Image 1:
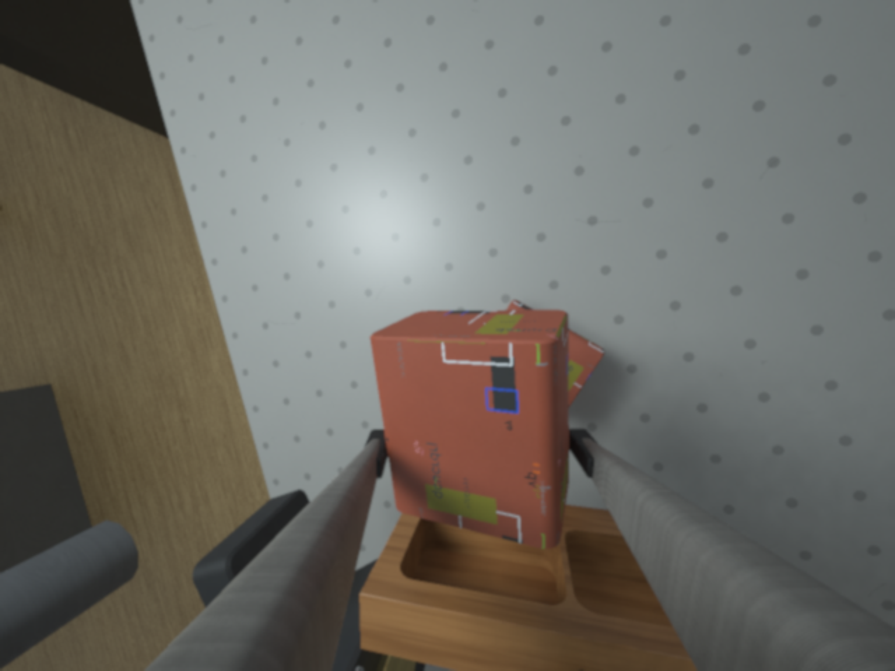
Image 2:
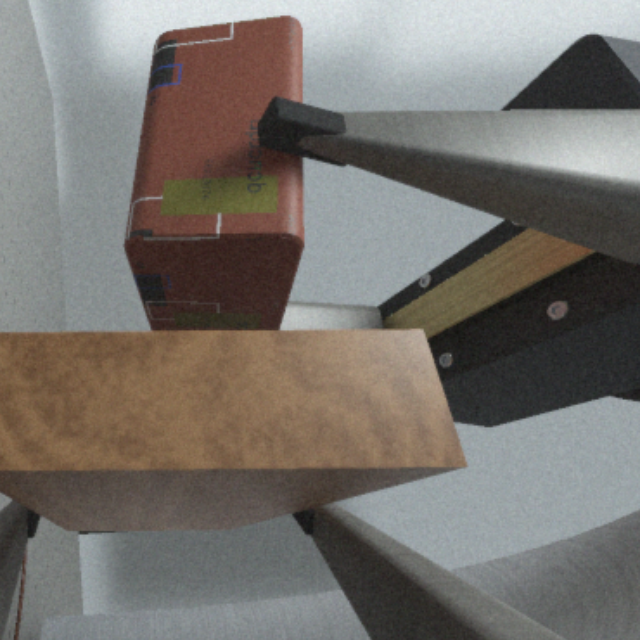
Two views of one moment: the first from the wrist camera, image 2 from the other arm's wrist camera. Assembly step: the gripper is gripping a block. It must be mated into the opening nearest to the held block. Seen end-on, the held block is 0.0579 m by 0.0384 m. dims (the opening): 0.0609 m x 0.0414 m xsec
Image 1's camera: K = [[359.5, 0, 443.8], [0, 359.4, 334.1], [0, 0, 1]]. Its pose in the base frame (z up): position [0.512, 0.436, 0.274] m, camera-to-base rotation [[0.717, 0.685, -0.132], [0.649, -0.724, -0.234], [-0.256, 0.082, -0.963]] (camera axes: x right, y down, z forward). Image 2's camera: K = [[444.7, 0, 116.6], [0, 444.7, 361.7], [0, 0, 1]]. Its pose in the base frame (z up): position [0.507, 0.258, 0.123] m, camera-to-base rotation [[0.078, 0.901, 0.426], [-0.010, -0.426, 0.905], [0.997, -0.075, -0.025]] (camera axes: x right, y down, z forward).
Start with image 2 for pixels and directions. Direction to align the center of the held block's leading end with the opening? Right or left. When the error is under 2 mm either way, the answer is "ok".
Left
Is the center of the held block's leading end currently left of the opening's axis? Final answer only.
No
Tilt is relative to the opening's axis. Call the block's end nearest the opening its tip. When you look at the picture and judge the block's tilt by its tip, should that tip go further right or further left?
The tip should go further right.
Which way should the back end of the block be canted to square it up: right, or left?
It should be canted left.
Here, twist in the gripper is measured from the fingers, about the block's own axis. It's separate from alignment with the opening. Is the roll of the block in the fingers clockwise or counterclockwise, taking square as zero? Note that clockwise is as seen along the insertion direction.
Clockwise
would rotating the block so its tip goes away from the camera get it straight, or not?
no
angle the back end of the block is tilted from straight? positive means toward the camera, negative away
+3°
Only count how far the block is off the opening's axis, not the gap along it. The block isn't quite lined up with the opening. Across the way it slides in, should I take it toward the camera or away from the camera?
toward
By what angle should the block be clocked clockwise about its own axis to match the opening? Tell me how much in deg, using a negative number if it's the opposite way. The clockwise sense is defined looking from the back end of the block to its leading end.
-12
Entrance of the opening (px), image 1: [483, 549]
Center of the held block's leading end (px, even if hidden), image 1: [483, 492]
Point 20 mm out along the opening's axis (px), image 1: [484, 503]
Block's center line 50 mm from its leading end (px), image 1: [474, 366]
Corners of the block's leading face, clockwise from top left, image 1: [436, 453], [568, 475], [556, 552], [393, 510]
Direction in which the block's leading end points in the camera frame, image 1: [0.09, 0.96, 0.26]
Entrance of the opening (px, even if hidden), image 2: [192, 408]
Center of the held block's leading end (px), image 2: [211, 303]
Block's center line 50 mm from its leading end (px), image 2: [221, 156]
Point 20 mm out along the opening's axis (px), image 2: [186, 333]
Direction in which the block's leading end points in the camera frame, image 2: [-0.13, 0.93, -0.33]
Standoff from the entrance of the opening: 29.2 mm
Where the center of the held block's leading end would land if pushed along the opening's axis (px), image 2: [222, 407]
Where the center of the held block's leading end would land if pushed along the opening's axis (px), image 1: [481, 563]
